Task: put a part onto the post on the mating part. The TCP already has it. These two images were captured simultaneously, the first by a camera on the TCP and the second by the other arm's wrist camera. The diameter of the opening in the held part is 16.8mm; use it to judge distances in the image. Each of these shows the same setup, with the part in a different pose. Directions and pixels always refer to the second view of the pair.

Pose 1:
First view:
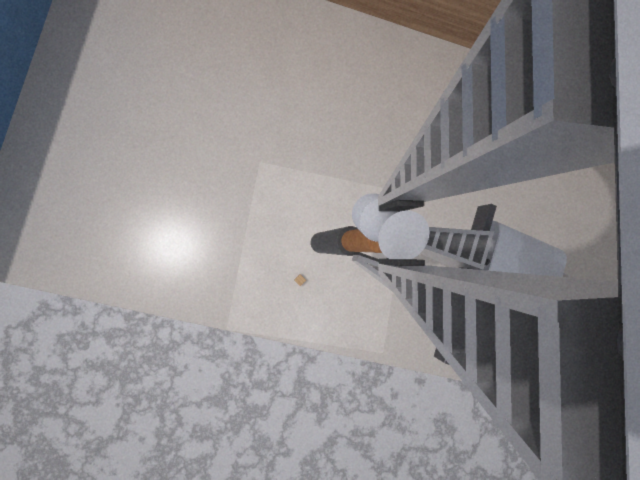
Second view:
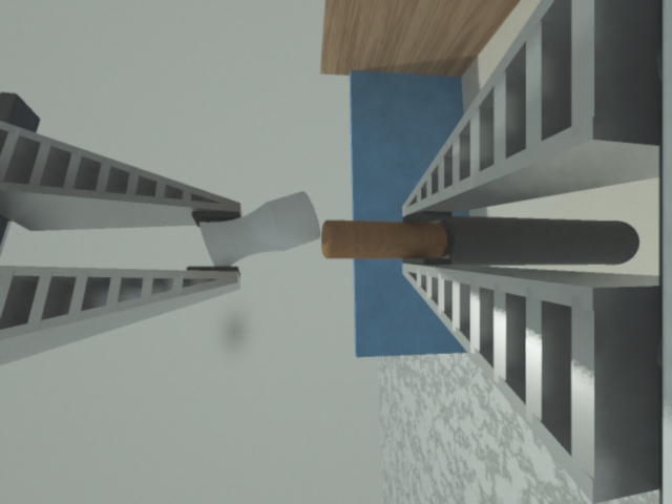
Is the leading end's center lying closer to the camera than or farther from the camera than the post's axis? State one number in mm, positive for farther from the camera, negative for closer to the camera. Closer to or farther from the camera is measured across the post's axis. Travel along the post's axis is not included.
12.6

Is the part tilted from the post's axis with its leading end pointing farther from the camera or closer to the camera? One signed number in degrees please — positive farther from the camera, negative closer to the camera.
4

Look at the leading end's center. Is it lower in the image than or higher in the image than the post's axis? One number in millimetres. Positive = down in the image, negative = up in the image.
-9.7
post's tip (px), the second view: [324, 239]
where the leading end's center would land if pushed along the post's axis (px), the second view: [319, 215]

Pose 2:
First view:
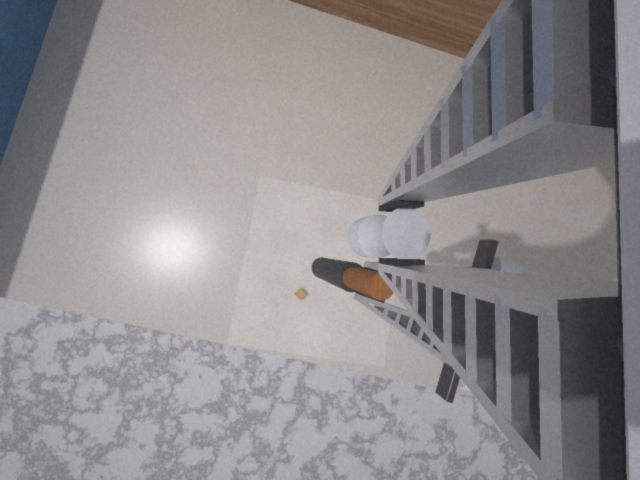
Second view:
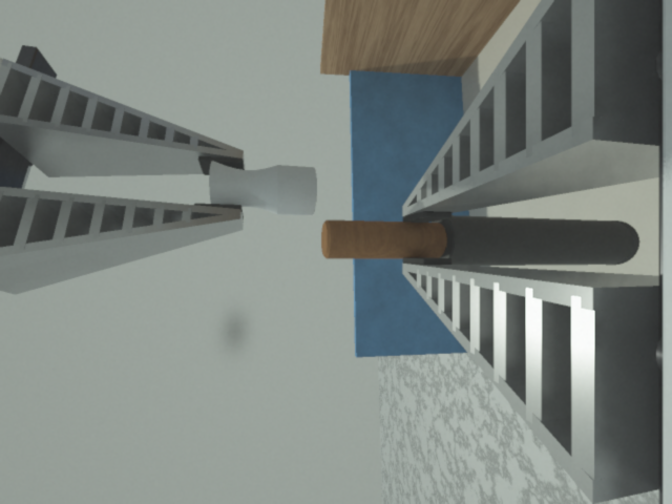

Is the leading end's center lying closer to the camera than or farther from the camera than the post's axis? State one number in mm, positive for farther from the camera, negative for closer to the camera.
21.9

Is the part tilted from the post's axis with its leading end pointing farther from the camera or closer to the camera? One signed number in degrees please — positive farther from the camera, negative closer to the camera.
0

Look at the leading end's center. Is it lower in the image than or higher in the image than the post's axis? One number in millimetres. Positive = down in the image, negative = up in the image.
-20.0
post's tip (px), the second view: [324, 239]
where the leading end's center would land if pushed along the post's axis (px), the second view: [316, 191]

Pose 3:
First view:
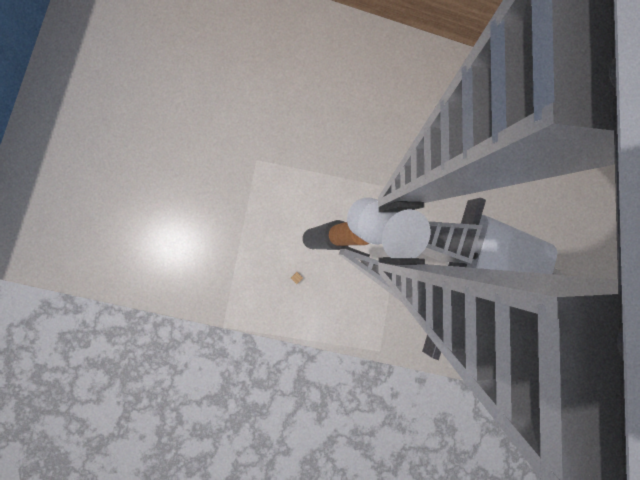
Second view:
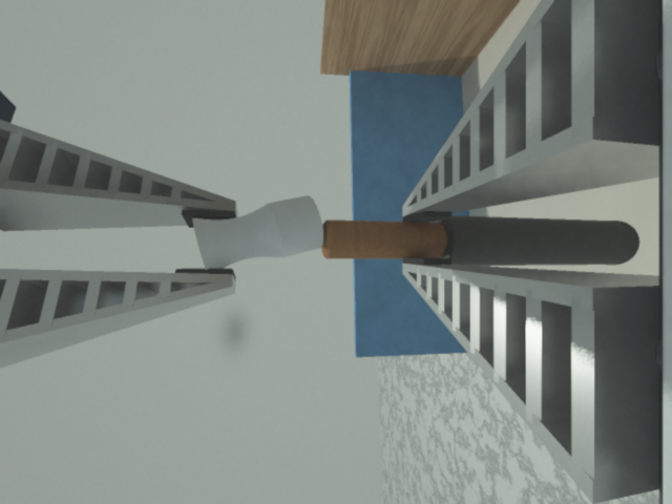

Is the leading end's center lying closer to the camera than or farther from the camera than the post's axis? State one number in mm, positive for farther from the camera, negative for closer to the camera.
3.3

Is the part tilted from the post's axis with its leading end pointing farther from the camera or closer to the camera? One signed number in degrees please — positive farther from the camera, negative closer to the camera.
8

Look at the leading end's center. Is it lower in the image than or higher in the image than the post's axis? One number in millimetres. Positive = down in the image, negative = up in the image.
-6.8
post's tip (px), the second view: [324, 239]
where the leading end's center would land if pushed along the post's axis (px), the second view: [322, 222]
